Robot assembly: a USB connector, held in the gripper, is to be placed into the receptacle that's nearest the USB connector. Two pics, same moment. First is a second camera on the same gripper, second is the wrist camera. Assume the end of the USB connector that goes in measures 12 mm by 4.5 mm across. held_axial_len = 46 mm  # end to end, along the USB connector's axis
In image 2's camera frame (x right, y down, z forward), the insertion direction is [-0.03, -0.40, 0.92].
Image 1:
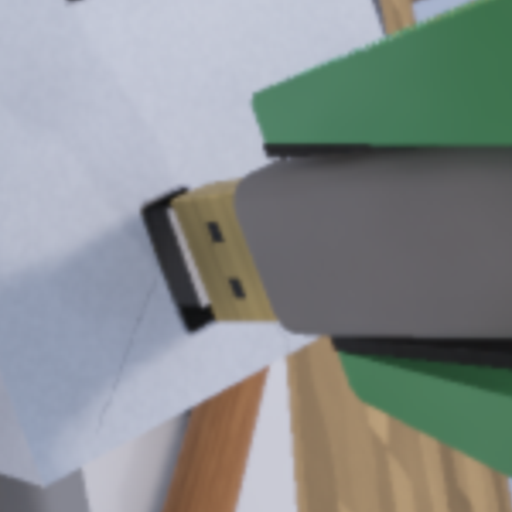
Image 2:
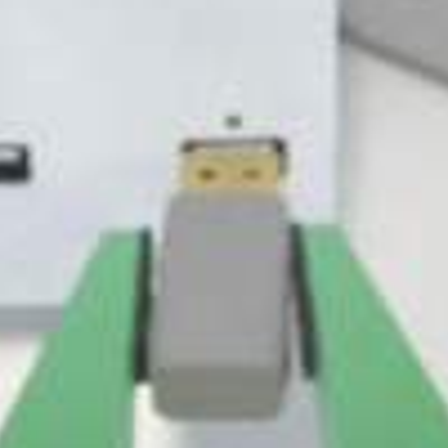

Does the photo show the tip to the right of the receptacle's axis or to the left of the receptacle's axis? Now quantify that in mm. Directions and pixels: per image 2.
left, 0.4 mm
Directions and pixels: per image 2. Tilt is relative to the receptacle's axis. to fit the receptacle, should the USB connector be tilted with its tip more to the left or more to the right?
left
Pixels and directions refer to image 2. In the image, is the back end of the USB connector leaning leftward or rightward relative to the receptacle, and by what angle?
Leftward, 3°
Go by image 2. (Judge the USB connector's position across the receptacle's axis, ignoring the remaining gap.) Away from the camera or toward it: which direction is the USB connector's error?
Toward the camera.
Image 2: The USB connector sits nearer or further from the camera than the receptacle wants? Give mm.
Nearer, 0.7 mm.
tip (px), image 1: [212, 252]
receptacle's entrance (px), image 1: [187, 260]
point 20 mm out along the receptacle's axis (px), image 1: [317, 263]
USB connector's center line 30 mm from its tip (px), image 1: [426, 237]
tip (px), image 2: [231, 168]
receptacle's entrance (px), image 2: [234, 159]
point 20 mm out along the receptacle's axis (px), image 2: [238, 242]
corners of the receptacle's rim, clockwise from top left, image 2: [182, 142], [284, 139], [285, 176], [184, 178]
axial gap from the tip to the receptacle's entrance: 3.6 mm
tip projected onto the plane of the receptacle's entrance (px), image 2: [230, 154]
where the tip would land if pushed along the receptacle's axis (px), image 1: [191, 252]
